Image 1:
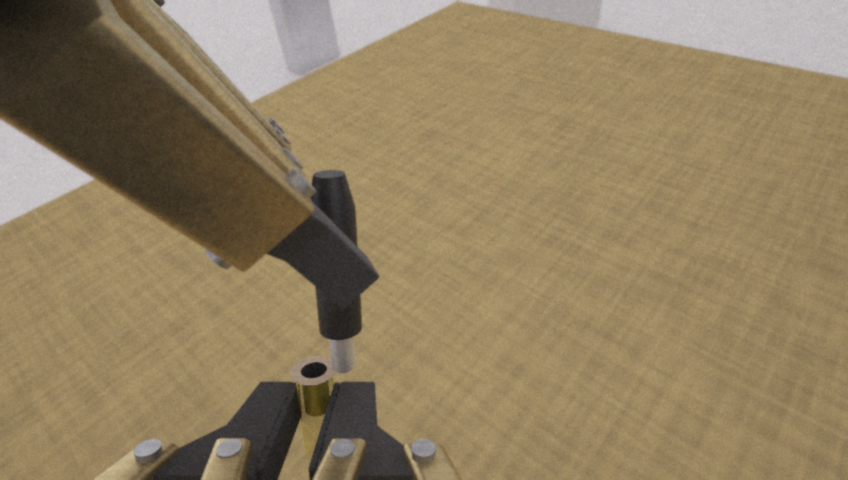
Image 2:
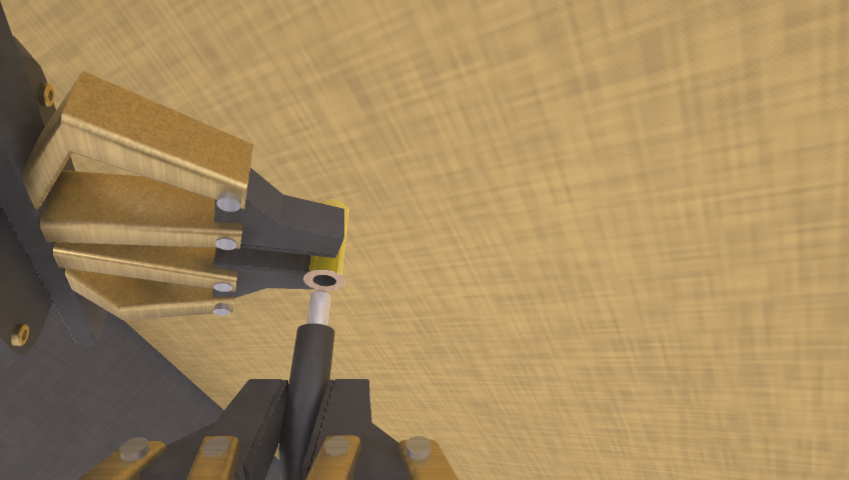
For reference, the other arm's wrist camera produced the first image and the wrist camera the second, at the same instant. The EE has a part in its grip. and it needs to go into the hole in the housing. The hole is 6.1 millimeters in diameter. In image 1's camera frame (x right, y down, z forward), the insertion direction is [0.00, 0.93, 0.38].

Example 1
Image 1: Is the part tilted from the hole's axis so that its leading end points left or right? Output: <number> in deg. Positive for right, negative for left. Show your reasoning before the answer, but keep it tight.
Leading end at [344, 368]
30 mm back along its center line: [335, 250]
If it were straight, that would be at [335, 250]
The difference has a component of 0.0 px right
At about 4.85 px/mm, that's 0.0 / 4.85 = 0.0 mm
Its rear end leans asin(0.0 / 30) = 0° that way
=> 0
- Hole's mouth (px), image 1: [313, 370]
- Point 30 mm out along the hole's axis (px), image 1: [301, 252]
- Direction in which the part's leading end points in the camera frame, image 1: [0.00, 0.93, 0.38]
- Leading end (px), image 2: [321, 293]
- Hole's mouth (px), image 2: [324, 280]
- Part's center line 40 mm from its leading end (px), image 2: [300, 452]
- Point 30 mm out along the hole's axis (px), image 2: [309, 397]
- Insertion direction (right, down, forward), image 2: [-0.01, -0.82, 0.57]
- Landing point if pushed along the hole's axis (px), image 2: [321, 293]
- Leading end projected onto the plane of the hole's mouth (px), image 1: [344, 369]

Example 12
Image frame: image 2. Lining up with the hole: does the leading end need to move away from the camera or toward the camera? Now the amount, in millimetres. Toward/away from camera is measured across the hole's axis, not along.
Toward, 6.9 mm

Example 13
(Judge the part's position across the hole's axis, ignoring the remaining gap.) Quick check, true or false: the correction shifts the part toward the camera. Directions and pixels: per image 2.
True

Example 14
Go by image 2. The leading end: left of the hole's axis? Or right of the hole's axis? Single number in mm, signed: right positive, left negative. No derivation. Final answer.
-0.4
